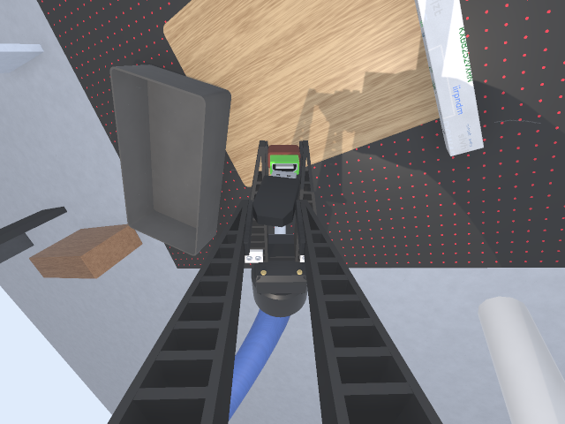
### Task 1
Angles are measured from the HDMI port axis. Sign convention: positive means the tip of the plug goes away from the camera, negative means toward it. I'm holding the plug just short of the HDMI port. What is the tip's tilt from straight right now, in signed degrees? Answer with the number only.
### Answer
-6
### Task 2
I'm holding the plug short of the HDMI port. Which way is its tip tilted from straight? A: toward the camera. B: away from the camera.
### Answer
A
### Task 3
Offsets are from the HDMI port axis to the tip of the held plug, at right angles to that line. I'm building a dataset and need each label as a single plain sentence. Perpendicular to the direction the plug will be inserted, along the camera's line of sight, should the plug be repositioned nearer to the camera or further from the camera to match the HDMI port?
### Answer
It should be repositioned further from the camera.
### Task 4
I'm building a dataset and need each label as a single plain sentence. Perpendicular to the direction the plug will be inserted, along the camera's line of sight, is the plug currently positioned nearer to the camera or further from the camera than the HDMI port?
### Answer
It is positioned nearer to the camera.
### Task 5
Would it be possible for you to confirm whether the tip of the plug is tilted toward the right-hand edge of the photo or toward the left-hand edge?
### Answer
It is tilted toward the right-hand edge.
